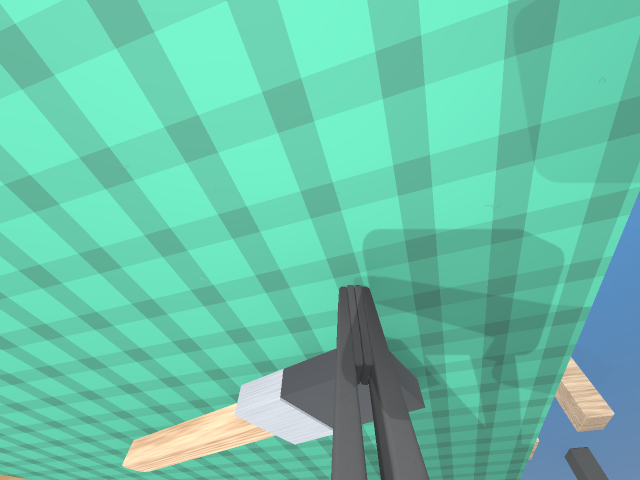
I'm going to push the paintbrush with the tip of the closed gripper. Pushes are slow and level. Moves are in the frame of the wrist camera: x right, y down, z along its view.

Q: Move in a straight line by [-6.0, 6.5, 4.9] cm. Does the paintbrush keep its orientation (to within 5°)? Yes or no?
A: Yes

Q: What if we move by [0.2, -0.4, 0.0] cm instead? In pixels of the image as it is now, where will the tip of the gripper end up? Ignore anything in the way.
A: [360, 281]
